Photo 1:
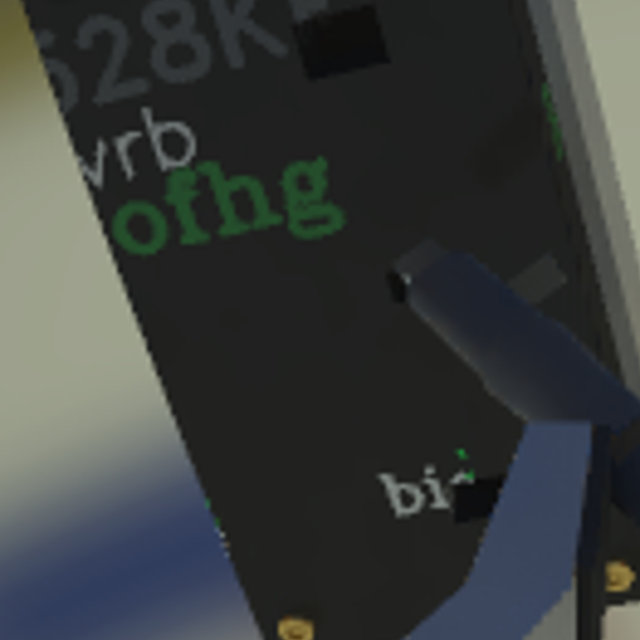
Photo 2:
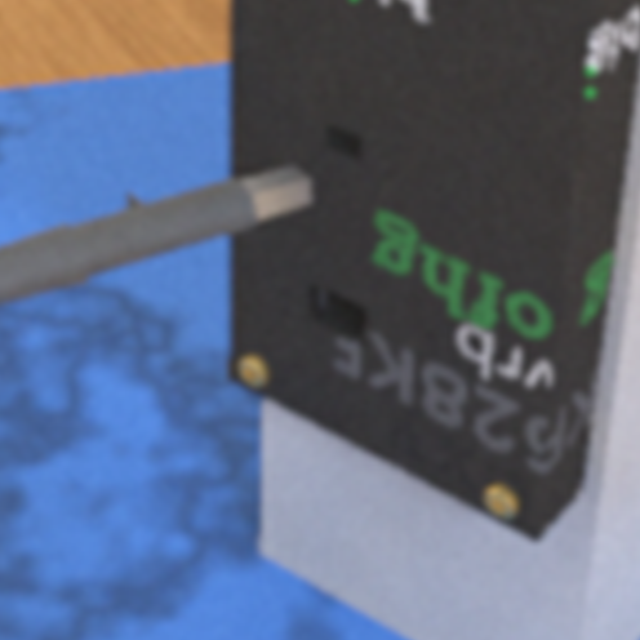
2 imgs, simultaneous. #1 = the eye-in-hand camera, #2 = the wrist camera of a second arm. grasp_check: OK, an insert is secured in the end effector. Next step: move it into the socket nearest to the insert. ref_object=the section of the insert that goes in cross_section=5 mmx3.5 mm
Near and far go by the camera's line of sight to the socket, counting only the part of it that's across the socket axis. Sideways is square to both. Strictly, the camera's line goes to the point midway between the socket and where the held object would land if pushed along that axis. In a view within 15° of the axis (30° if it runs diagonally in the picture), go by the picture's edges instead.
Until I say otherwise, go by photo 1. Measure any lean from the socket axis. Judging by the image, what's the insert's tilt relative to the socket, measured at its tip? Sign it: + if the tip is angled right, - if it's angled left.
-22°

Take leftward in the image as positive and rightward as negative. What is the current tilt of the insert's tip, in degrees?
22°

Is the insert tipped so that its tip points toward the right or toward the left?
Its tip points toward the left.

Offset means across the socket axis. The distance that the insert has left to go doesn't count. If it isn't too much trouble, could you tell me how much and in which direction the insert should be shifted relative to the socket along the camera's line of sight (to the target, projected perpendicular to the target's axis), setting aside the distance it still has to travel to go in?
5.4 mm away from the camera

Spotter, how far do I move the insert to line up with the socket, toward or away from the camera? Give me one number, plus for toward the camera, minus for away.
-5.4 mm

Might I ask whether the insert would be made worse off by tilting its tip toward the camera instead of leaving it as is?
No

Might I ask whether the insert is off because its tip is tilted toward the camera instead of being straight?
No
